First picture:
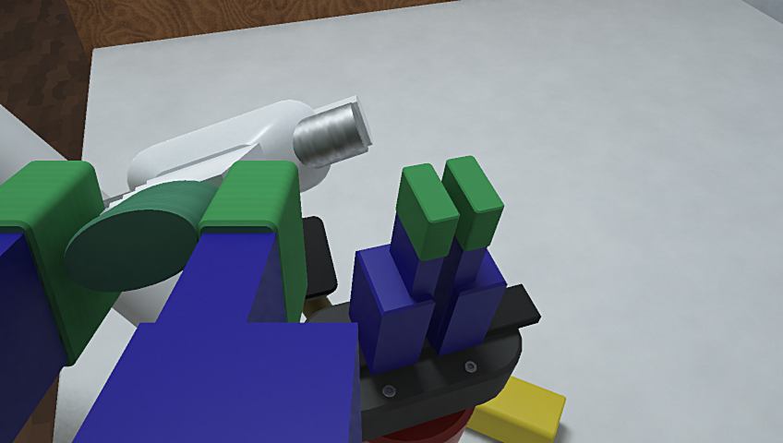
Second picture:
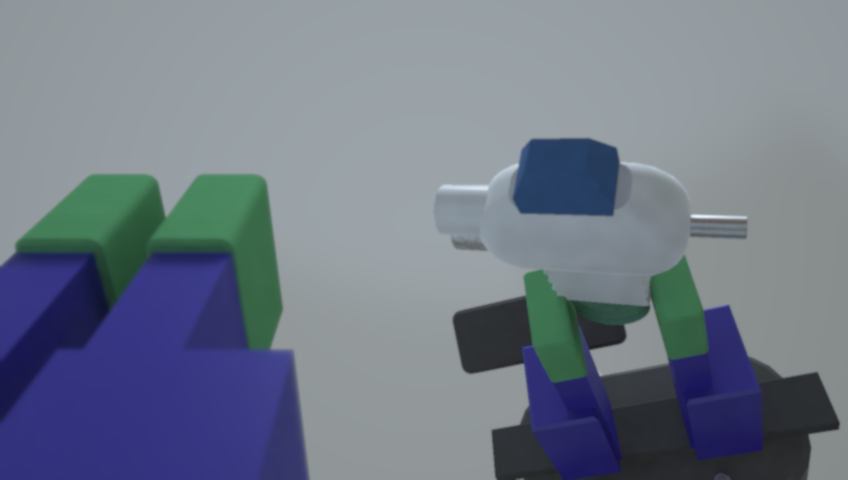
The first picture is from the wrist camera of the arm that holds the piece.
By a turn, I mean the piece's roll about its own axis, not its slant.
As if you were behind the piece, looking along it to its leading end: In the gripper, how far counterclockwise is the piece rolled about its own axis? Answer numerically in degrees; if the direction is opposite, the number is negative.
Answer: 19
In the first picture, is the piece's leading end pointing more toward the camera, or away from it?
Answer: away
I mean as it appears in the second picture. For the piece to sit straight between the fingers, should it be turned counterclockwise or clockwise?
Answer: counterclockwise
